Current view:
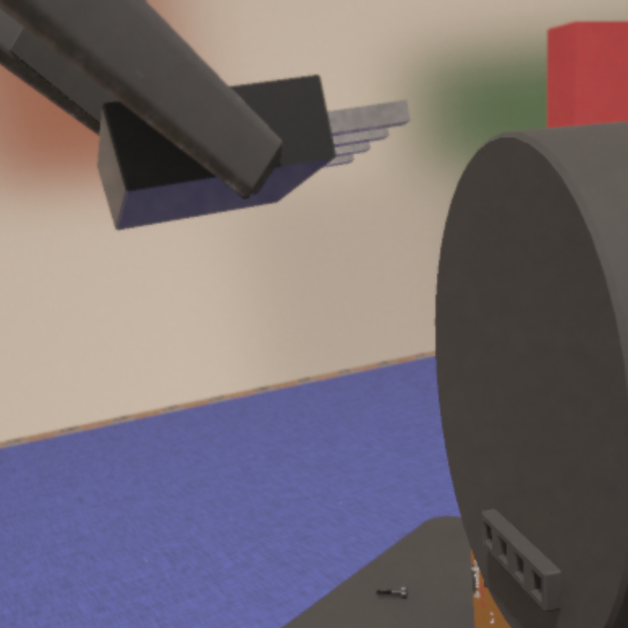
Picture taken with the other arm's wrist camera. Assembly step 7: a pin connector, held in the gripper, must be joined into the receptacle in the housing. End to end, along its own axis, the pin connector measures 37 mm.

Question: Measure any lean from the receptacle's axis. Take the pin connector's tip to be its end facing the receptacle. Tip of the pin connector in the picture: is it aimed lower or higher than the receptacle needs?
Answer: higher

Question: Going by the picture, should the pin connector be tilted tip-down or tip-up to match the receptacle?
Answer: tip-down

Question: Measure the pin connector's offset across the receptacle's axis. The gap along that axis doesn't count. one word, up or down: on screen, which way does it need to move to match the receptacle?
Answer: down

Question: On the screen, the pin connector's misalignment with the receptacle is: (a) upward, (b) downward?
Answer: (a) upward

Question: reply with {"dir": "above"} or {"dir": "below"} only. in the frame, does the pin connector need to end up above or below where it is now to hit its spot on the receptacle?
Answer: {"dir": "below"}

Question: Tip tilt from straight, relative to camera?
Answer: 6° away from the camera.

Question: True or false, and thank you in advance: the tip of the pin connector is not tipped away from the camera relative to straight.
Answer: False

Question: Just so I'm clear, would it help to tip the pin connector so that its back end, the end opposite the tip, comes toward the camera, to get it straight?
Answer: No

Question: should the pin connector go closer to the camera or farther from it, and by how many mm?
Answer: farther from the camera, 17 mm

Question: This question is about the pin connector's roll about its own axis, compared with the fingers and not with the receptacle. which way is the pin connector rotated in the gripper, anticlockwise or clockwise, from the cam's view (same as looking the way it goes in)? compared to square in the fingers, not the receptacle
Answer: anticlockwise

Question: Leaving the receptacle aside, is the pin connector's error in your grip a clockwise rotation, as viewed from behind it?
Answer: No

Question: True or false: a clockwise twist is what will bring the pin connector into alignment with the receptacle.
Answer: True
